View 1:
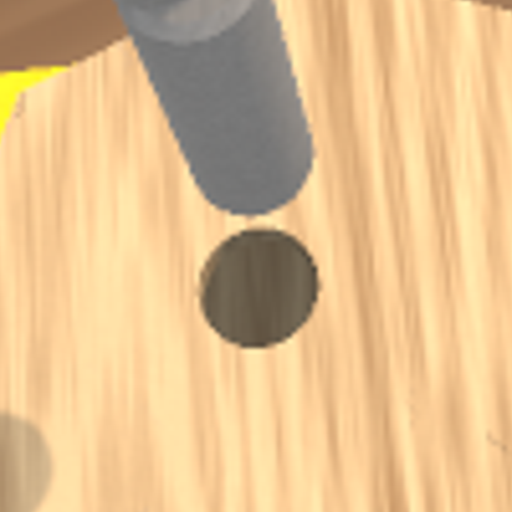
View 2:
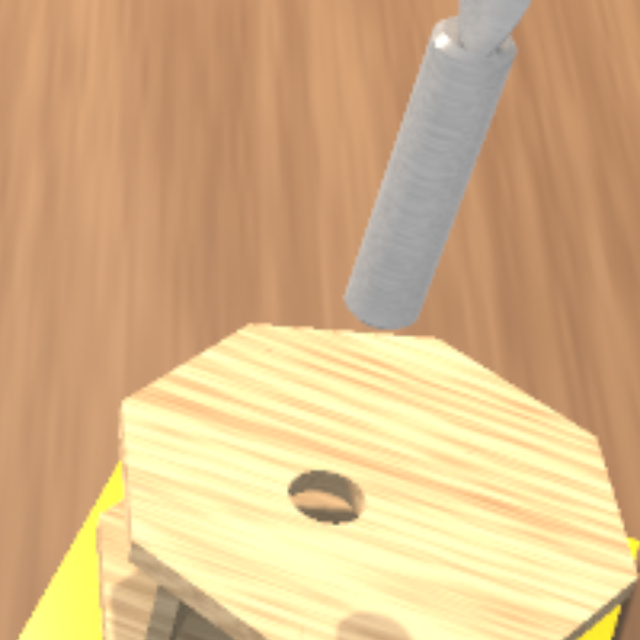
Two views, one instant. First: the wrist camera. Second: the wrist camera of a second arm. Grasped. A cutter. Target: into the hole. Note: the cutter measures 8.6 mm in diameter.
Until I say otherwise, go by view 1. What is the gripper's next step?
Move the cutter 2.1 mm left. Then slide it straight in.
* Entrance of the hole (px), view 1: [258, 287]
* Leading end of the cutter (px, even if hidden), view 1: [253, 159]
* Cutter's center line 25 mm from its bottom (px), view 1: [207, 28]
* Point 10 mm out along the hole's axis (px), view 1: [247, 248]
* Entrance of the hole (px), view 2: [327, 496]
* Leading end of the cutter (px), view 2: [379, 310]
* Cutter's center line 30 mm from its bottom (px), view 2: [461, 77]
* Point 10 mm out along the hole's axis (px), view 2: [347, 434]
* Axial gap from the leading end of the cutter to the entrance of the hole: 26.4 mm
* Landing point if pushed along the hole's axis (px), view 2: [325, 484]
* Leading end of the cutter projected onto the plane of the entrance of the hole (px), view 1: [282, 273]
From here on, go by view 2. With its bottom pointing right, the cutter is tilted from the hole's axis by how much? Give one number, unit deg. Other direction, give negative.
-2
